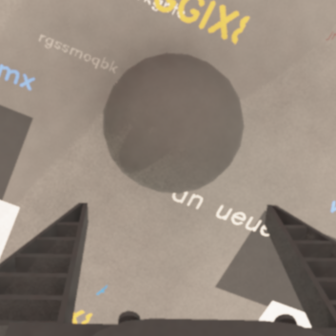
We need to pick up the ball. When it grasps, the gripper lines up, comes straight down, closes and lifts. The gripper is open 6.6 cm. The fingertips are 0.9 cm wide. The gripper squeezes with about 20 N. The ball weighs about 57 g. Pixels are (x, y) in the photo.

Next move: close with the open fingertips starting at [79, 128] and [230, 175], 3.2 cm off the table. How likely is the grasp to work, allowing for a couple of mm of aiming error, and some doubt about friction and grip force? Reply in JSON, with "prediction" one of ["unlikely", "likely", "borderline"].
{"prediction": "borderline"}
